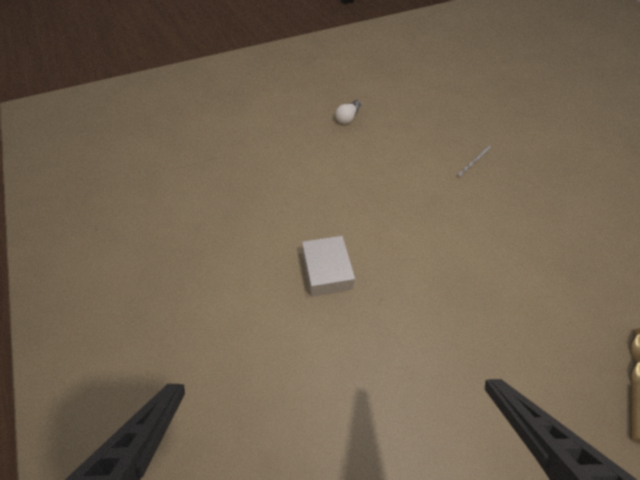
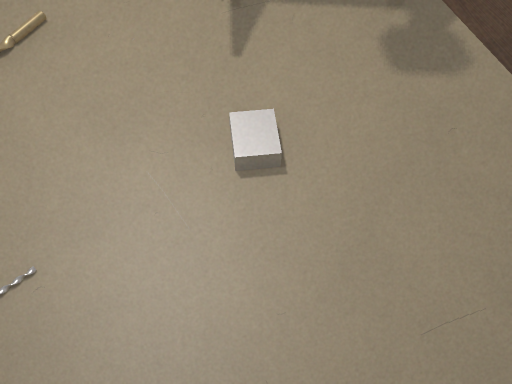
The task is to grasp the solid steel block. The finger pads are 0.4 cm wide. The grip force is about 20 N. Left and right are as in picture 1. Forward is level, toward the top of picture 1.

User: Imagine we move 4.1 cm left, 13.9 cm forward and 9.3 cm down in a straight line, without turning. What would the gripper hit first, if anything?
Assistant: Nothing
